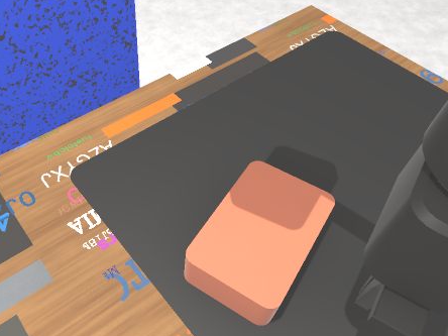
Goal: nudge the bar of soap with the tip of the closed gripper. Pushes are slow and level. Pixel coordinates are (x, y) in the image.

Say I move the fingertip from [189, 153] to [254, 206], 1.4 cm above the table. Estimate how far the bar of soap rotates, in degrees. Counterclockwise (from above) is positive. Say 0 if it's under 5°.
-9
